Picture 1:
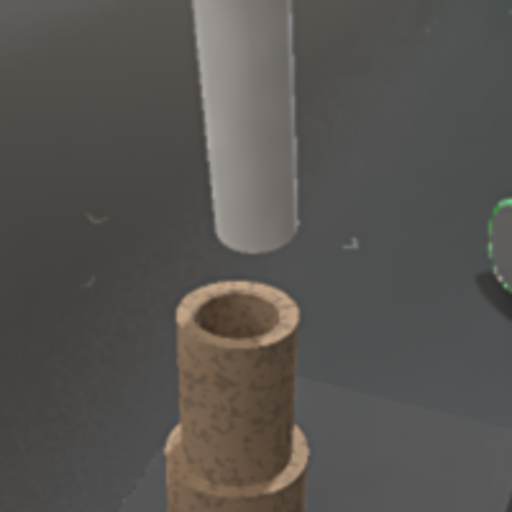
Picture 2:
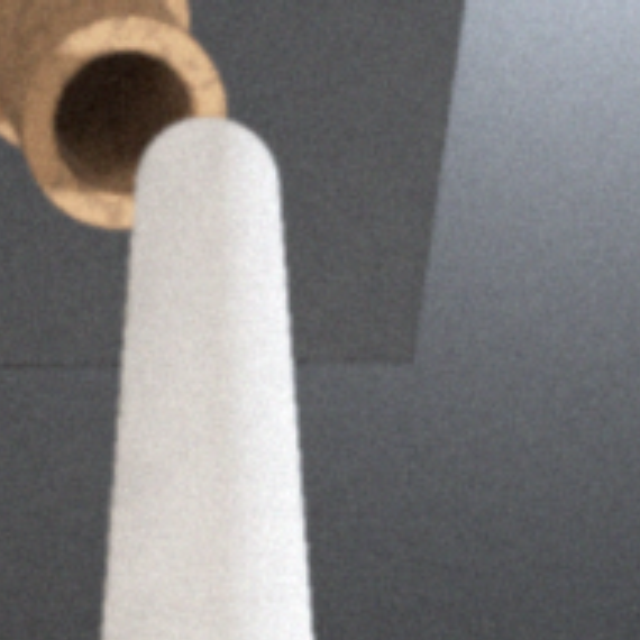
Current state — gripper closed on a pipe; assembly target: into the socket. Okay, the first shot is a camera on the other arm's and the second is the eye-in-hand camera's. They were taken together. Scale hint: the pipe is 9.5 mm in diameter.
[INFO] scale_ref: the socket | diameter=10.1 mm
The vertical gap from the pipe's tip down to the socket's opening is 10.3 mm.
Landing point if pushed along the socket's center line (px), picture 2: (174, 138)
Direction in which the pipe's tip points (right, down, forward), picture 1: [0.08, 0.69, 0.72]
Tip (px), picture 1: (256, 225)
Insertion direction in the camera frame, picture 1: [0.01, 0.83, 0.56]
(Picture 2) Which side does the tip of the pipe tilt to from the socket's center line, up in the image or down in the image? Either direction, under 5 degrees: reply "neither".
neither
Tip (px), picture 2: (206, 189)
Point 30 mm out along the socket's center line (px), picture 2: (223, 289)
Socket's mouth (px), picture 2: (125, 125)
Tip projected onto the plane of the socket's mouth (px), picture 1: (255, 300)
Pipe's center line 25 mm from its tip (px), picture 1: (244, 36)
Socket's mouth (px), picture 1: (237, 313)
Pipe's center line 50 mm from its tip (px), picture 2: (206, 553)
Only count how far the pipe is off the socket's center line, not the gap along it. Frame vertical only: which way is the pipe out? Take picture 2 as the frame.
Toward the bottom
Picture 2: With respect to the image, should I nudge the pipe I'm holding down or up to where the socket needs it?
up
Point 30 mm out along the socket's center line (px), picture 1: (239, 72)
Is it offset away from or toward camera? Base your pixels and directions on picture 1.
Away
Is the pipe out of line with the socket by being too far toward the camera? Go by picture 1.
No
